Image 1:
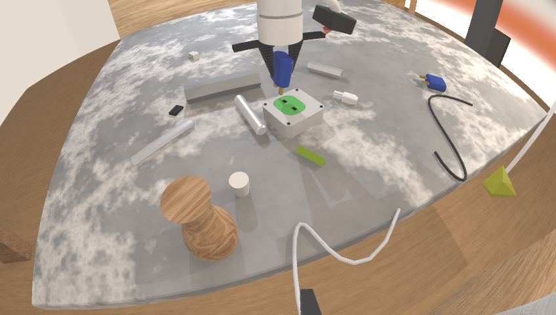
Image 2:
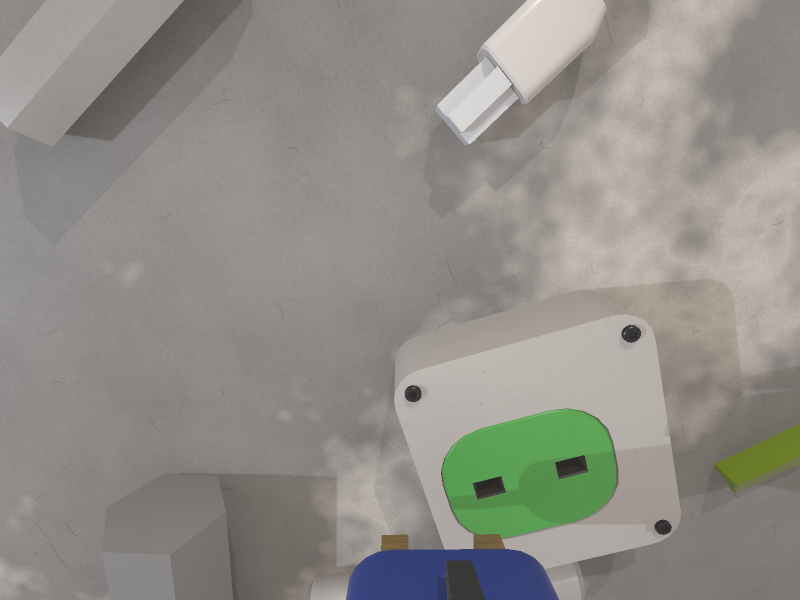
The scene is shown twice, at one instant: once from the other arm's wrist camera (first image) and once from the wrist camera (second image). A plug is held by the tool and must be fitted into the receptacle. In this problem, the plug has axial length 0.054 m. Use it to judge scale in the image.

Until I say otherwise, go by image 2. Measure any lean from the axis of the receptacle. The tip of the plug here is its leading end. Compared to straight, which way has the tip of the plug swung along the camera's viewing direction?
Away from the camera

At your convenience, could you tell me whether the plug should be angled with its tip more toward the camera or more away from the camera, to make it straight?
Toward

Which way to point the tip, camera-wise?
Toward the camera.

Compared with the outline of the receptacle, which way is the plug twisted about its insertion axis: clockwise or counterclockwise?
It's twisted clockwise.

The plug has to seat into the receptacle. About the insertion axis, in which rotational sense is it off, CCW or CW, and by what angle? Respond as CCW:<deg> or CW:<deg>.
CW:17

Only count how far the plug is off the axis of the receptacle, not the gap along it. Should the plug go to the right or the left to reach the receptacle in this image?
The right

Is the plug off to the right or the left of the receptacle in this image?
The left

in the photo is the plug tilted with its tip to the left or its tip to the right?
left

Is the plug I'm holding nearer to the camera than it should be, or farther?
It's farther than it should be.

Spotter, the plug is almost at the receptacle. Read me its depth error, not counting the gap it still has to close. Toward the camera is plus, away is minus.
-1.7 mm

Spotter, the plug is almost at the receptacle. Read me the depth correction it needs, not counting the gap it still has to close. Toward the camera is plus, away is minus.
+1.7 mm
